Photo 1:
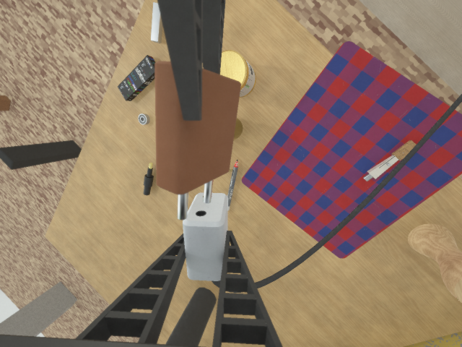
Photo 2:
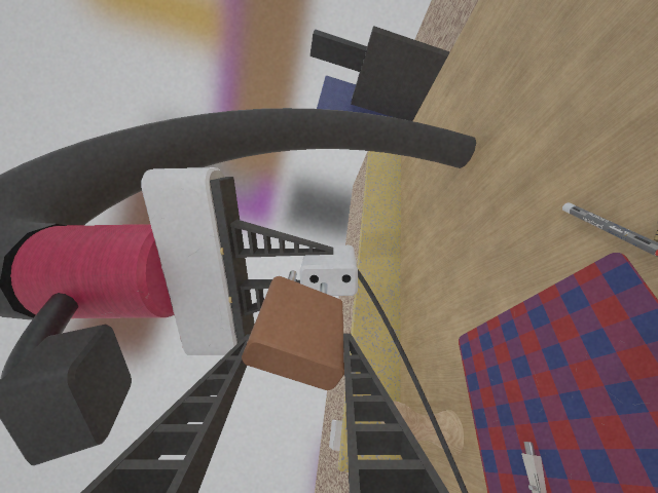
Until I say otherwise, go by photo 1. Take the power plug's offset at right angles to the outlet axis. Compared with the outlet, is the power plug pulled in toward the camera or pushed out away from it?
Pulled in

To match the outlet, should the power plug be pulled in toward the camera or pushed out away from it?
Pushed out

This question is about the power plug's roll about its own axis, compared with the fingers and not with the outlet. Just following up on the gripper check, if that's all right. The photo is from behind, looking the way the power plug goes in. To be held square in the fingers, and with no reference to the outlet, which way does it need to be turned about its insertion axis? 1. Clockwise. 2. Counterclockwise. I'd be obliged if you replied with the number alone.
2

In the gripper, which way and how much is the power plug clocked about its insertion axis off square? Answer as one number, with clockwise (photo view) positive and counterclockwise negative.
26°

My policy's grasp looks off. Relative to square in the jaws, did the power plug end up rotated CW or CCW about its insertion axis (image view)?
CW

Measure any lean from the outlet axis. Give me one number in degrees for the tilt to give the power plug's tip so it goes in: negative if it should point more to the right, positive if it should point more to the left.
-7°

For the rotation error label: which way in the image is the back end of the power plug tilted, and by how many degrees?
Right, 7°

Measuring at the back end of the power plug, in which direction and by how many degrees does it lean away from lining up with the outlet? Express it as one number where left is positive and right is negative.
-7°

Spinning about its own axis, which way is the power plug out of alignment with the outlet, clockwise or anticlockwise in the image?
It's out clockwise.

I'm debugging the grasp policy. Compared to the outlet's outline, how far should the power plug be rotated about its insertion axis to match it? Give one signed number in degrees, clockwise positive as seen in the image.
-26°

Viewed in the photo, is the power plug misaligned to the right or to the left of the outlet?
Left

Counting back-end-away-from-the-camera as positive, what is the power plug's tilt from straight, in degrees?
-2 degrees

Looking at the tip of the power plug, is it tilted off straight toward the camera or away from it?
Away
